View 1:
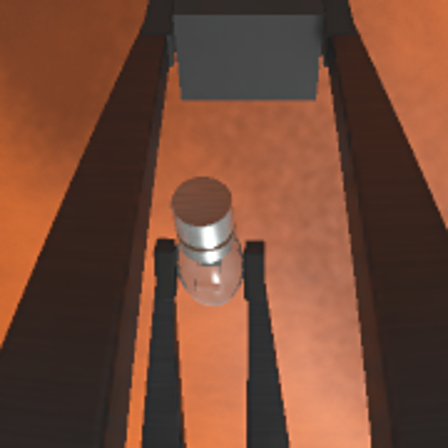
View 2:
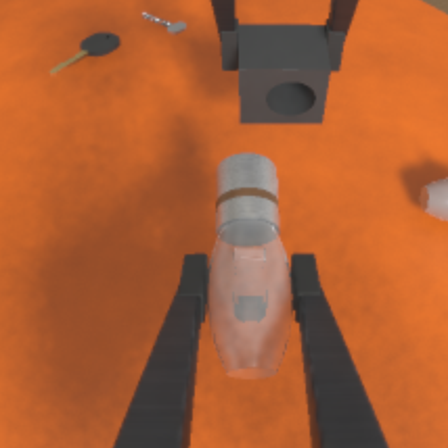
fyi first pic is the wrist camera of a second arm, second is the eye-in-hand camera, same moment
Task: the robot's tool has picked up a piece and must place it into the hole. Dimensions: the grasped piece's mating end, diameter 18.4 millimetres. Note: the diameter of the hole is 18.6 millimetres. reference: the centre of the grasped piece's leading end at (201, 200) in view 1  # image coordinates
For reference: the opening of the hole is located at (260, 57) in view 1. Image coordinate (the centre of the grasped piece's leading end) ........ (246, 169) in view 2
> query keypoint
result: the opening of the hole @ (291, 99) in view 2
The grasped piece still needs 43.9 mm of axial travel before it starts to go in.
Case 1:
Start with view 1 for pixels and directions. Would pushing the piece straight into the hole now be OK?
No. Swing the piece's rear end 3° nearer to the camera, pivoting on its tip. Shift the piece 17.4 mm to the right and 13.3 mm further from the camera. Then guide it straight in.
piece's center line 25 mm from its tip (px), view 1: (207, 241)
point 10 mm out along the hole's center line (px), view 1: (259, 85)
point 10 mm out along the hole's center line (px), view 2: (292, 118)
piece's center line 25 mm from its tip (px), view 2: (248, 241)
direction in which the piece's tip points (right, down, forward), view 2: [-0.03, -0.93, 0.37]
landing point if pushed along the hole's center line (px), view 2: (245, 72)
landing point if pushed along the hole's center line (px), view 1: (192, 96)
